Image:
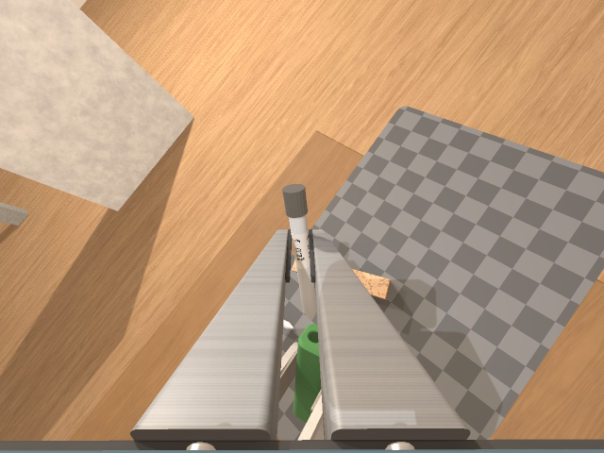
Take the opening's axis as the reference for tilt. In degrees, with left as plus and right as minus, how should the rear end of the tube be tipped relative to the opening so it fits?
-9°
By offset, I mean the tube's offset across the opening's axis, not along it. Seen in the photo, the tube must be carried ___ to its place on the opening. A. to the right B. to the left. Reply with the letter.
A
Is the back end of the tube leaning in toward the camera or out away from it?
toward
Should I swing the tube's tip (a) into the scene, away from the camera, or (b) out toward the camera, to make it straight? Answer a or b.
b
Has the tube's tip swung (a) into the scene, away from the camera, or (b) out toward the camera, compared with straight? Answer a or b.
a
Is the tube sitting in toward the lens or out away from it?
in
